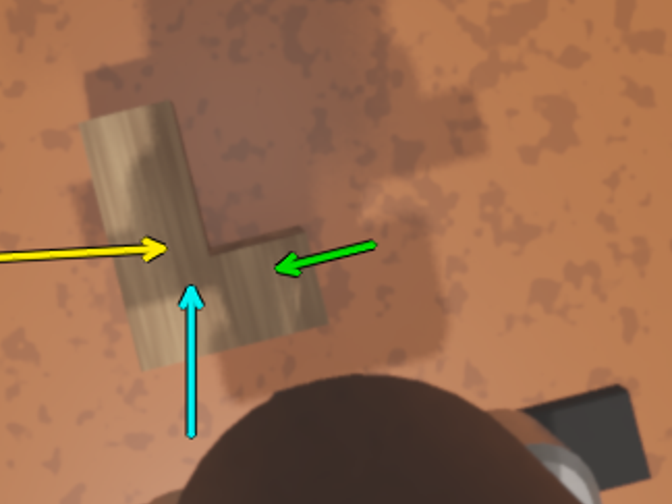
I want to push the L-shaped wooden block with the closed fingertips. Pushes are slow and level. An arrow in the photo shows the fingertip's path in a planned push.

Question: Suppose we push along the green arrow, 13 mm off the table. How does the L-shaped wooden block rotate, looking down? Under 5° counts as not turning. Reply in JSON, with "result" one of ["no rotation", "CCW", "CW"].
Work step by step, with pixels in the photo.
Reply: The push goes from (372, 244) to (279, 268).
In the photo, it goes mostly left.
The center of mass is at (188, 246).
The push's line passes below the center of mass.
Pushing left, below the center of mass, turns it clockwise.
Answer: {"result": "CW"}
